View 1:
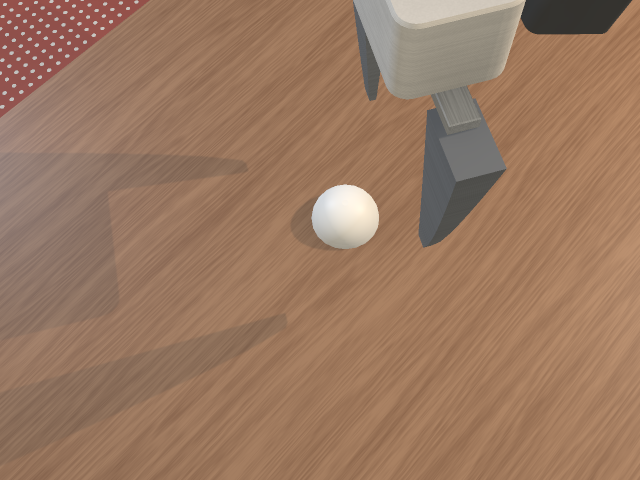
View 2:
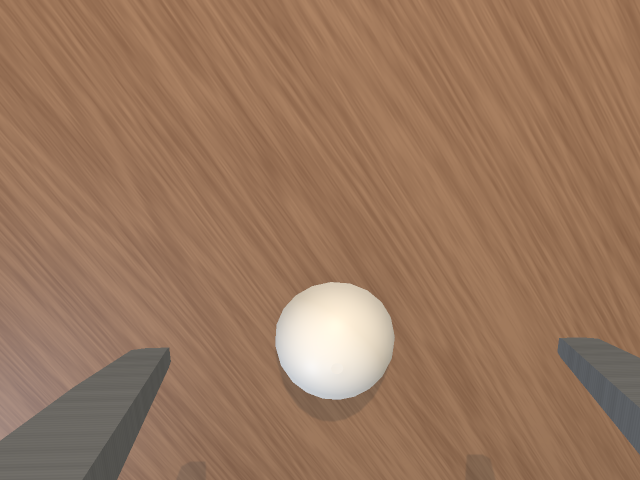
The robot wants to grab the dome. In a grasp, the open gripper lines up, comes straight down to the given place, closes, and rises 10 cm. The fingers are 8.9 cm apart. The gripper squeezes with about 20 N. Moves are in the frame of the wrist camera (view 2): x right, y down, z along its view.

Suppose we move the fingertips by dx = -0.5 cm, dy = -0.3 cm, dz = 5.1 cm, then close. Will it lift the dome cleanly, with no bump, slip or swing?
No

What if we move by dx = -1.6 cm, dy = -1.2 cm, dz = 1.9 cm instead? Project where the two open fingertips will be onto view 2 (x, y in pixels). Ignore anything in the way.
(132, 291) and (466, 283)

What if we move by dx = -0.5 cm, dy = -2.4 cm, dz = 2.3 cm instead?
(175, 247) and (499, 239)

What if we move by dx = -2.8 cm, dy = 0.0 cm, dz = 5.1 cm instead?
(130, 320) and (401, 313)

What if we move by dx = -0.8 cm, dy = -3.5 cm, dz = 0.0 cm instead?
(134, 202) and (522, 193)

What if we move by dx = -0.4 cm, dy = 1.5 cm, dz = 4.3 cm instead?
(198, 372) and (482, 365)
